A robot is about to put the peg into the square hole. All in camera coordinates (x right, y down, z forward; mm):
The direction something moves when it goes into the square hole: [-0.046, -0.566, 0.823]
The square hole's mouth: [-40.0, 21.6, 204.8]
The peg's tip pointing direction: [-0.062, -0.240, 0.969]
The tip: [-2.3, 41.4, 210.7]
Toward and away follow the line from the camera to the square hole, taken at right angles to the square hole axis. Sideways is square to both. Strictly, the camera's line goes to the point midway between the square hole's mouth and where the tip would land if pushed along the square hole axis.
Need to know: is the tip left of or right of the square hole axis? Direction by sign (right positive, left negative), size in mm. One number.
39.1

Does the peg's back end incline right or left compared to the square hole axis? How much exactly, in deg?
Left, 1°

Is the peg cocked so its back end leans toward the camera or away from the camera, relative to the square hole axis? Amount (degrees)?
Toward, 21°

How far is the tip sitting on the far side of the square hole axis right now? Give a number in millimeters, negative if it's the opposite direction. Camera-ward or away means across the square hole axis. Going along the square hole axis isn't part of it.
15.9
